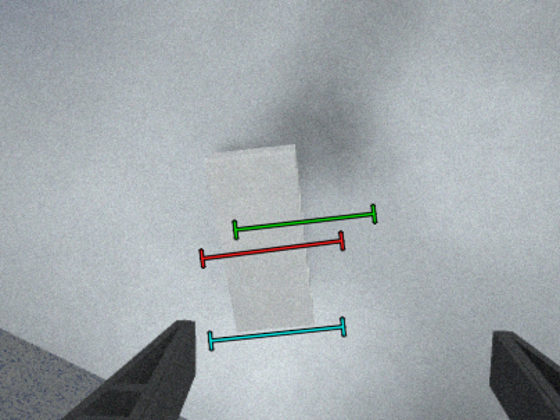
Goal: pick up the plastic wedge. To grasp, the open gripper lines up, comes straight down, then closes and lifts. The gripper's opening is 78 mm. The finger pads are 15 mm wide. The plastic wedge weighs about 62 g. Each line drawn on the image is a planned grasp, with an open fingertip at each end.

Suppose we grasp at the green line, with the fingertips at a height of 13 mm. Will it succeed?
No
